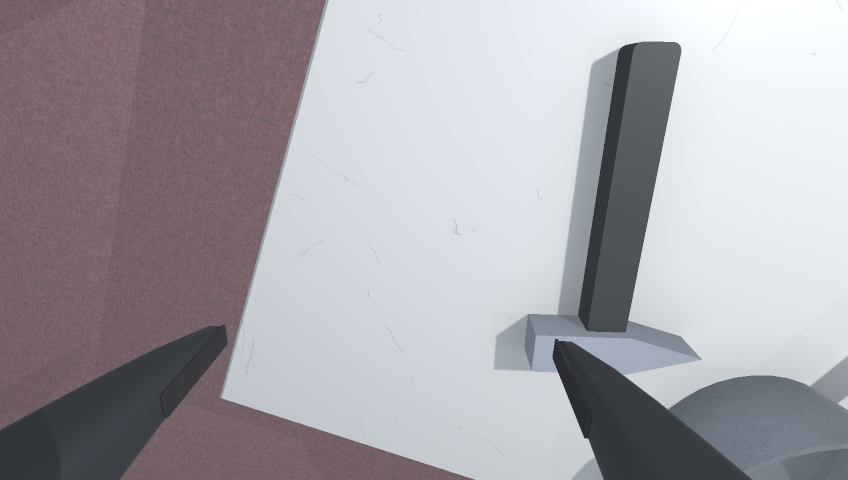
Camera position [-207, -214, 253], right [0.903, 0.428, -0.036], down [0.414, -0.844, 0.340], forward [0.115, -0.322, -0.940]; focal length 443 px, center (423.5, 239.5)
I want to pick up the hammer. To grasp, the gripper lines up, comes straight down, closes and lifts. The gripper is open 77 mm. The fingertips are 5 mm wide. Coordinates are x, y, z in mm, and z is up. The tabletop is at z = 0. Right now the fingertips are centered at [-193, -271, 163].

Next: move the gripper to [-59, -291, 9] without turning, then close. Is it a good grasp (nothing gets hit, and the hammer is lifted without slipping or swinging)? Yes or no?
Yes
